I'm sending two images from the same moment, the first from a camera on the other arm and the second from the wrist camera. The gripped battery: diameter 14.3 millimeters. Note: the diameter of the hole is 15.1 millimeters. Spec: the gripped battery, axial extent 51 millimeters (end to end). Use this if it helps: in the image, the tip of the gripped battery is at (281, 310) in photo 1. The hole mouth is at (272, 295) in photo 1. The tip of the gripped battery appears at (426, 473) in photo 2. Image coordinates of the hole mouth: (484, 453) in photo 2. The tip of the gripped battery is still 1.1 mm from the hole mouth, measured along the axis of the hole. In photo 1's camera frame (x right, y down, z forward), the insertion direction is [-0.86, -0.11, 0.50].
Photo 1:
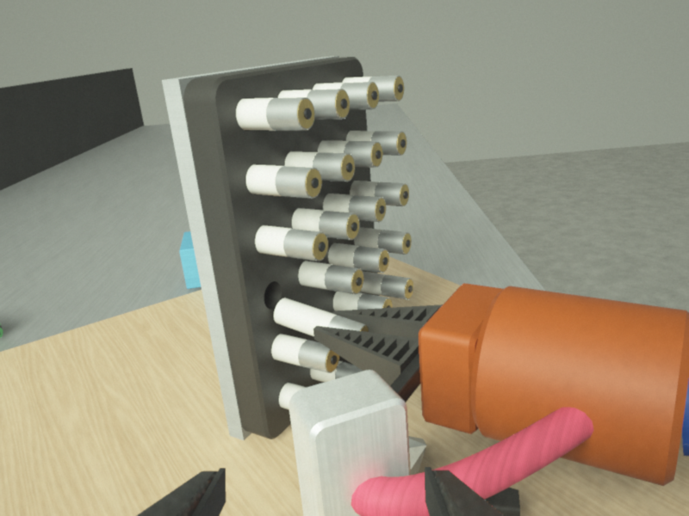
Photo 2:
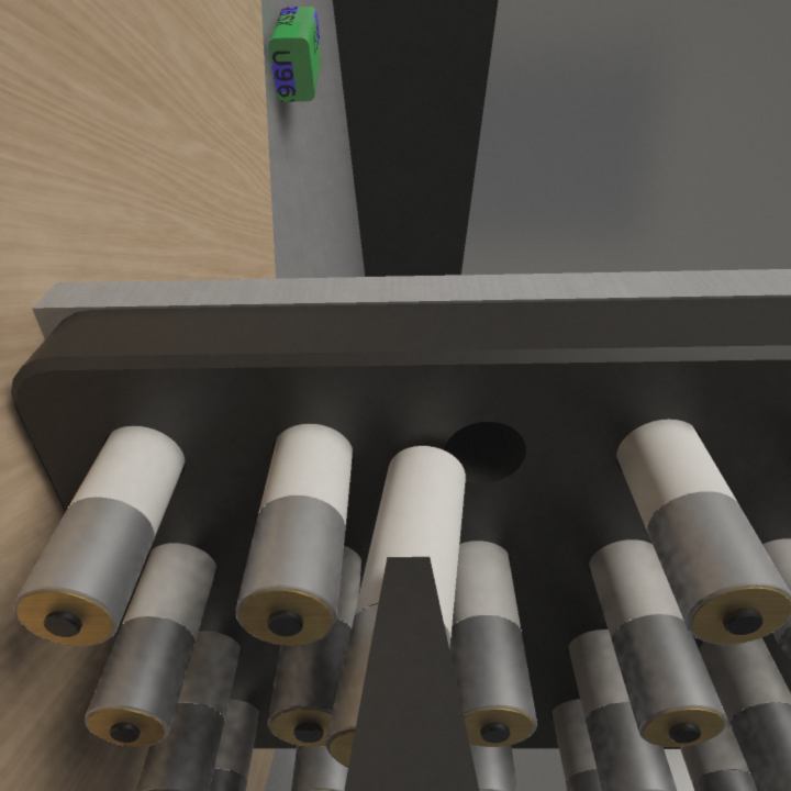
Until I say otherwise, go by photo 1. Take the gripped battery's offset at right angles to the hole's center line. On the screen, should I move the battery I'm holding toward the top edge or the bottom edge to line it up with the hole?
top
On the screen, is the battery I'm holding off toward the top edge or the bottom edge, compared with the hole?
bottom
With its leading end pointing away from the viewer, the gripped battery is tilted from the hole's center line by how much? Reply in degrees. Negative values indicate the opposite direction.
-5
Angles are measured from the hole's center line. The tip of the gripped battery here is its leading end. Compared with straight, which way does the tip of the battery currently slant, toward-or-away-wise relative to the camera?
Toward the camera
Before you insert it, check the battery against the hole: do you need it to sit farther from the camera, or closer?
Closer
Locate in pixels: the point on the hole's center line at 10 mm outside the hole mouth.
(288, 298)
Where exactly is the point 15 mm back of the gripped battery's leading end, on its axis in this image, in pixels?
(304, 318)
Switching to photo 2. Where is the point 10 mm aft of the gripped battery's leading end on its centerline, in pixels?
(420, 513)
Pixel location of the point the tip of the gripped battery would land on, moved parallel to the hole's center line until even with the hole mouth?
(426, 469)
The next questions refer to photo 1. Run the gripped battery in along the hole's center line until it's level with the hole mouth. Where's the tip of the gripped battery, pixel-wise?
(279, 310)
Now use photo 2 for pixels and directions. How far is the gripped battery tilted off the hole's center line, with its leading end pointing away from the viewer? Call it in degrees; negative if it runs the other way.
0
